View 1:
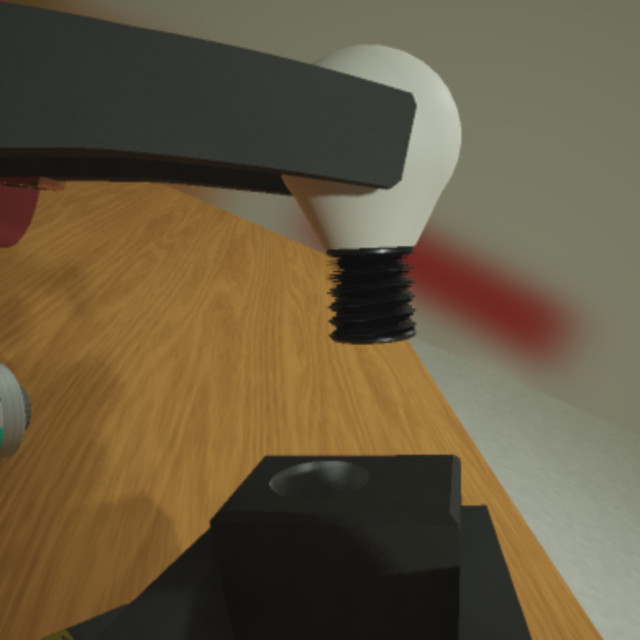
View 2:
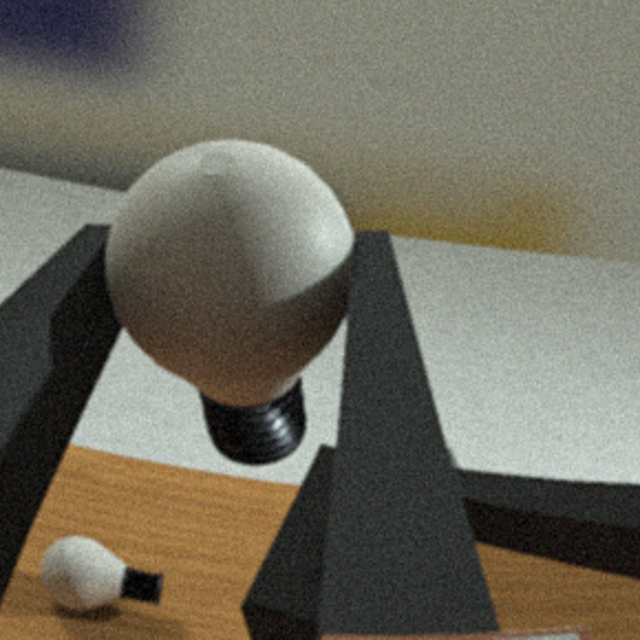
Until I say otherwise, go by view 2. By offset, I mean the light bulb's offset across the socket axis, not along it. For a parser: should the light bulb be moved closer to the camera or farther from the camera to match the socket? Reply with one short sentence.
It should be moved closer to the camera.
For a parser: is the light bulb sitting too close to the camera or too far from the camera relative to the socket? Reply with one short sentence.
It is too far from the camera.
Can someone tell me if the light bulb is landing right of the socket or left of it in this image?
It's landing left of it.
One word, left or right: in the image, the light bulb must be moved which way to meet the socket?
right
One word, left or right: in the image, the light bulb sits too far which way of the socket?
left
